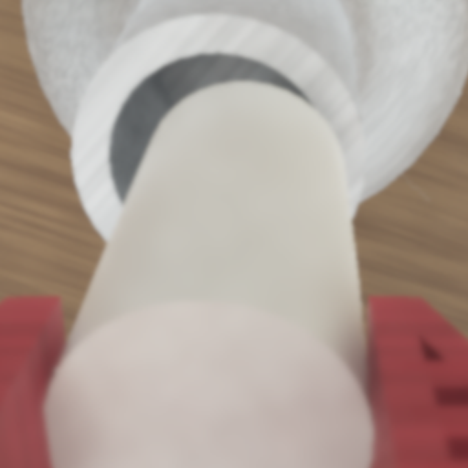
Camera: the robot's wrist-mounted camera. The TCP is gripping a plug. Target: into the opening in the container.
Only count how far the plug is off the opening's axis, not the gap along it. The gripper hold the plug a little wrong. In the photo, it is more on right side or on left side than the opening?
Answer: Right side

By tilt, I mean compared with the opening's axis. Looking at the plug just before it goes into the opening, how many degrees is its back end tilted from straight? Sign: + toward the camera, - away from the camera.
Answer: -6°

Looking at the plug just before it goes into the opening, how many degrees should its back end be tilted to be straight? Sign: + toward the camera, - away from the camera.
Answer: +6°

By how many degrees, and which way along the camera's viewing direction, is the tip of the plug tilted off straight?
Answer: 6° toward the camera
